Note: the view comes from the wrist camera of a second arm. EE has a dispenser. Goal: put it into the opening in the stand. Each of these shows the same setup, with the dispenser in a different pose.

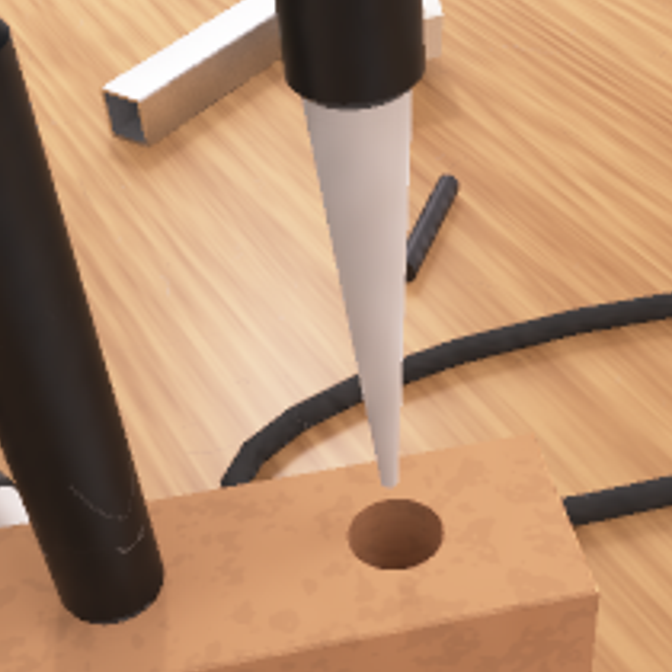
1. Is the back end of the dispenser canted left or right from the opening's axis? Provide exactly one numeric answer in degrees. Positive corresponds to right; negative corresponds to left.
0
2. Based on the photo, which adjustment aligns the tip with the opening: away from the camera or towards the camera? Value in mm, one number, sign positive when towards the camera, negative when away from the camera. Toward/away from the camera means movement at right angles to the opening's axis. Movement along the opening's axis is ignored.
1

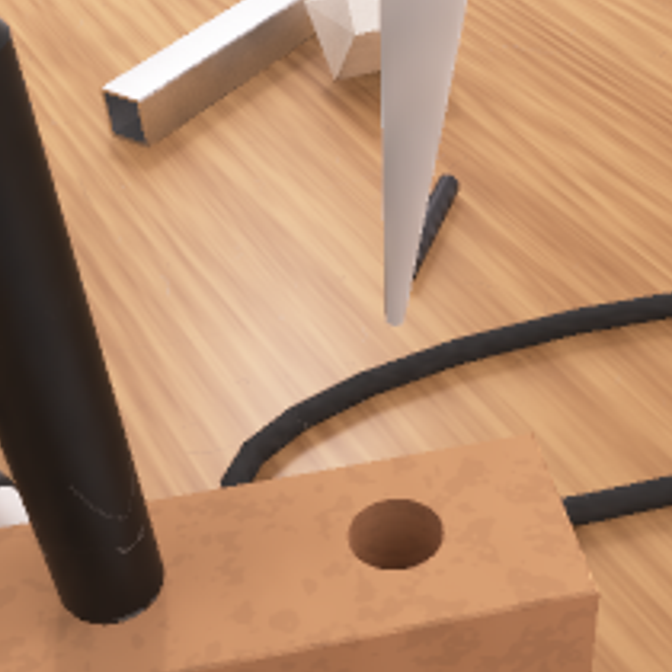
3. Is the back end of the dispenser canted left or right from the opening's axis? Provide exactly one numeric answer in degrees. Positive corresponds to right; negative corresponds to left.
7
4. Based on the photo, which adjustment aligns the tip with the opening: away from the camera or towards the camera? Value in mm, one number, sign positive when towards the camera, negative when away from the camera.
0

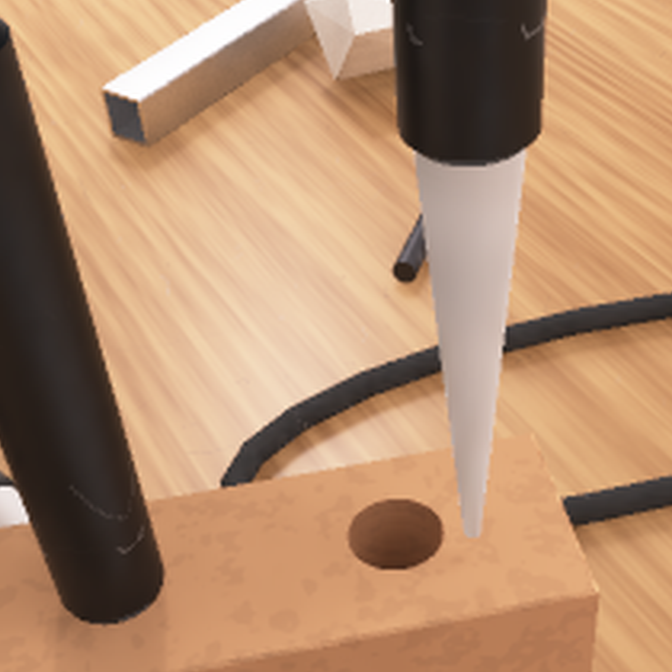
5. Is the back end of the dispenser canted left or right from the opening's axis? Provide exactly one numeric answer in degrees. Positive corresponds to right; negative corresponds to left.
0
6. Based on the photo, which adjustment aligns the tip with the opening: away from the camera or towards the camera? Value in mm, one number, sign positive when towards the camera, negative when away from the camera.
-4

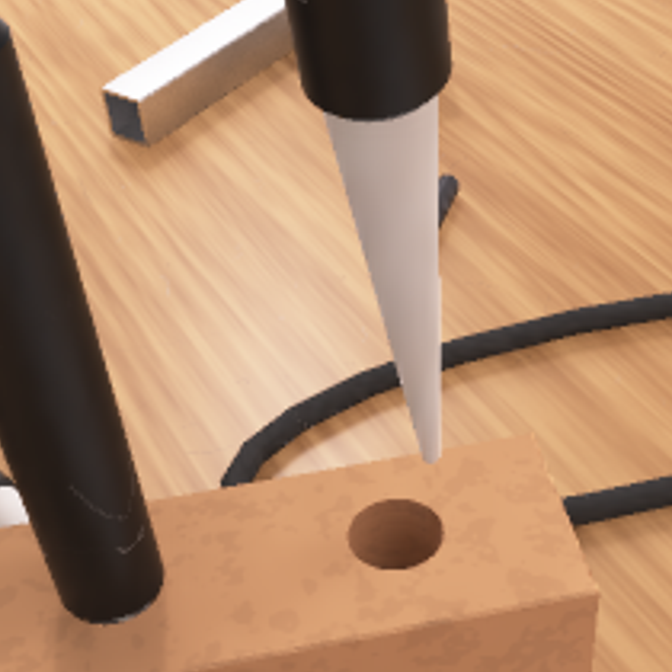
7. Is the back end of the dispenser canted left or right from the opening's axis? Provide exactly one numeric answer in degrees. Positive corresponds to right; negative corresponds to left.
-4
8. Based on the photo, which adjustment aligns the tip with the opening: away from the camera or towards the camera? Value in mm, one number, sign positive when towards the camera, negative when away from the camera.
1

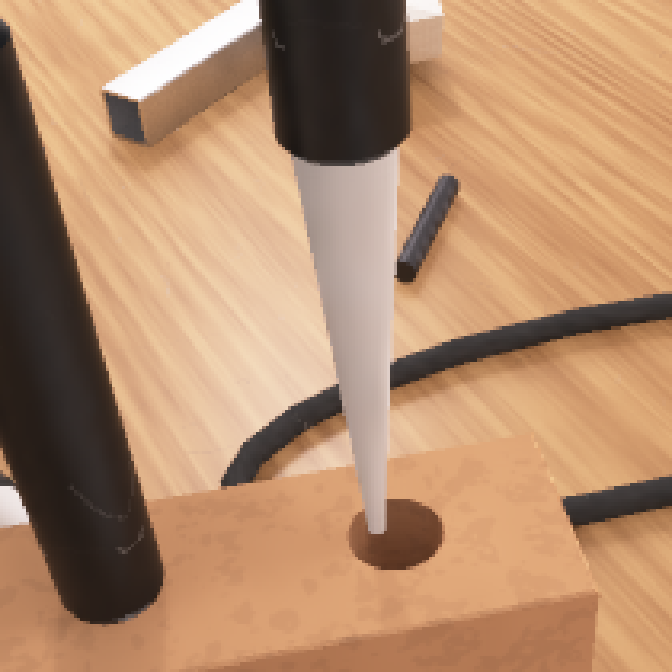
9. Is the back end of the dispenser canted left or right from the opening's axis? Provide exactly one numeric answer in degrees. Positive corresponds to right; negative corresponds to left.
0
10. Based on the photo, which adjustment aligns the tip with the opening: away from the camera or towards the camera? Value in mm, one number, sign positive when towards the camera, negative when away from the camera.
-1

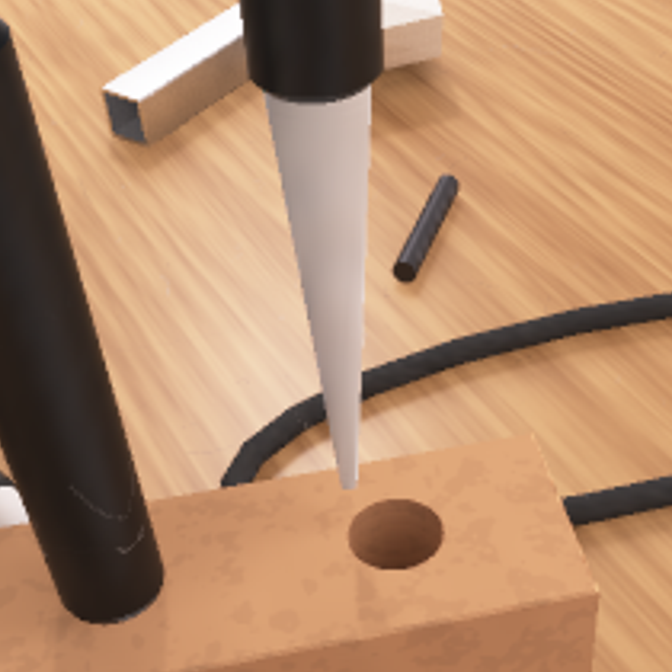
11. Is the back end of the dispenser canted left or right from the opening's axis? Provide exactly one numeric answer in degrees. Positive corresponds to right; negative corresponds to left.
1
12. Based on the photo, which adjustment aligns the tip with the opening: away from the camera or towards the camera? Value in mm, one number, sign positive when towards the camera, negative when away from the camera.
3

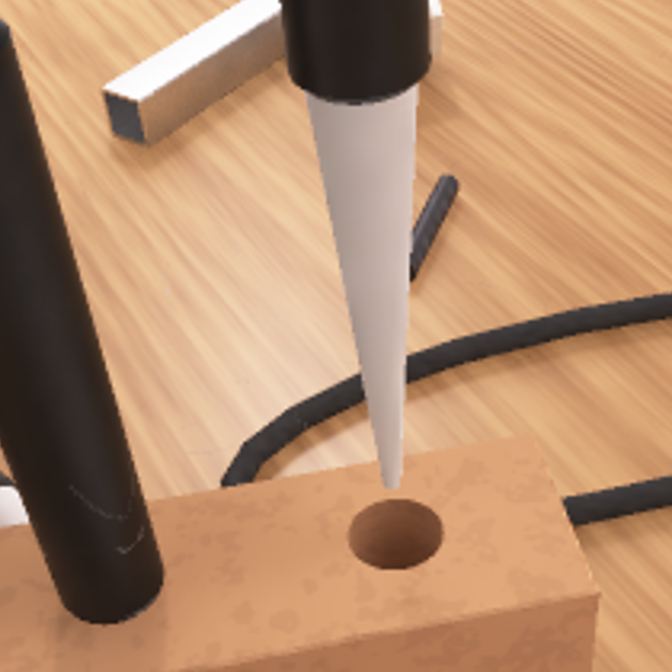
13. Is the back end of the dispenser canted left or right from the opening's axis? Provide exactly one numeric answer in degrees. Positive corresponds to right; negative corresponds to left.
0
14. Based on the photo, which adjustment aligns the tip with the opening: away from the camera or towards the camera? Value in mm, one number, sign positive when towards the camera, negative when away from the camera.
0

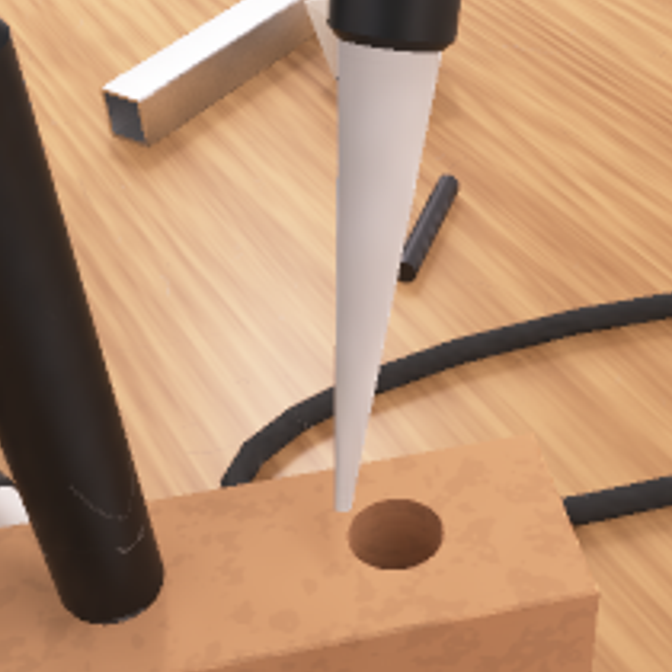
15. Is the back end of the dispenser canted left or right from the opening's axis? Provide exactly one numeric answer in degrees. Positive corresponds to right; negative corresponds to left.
11
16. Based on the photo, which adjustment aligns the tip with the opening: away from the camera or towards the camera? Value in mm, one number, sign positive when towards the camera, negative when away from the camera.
-3
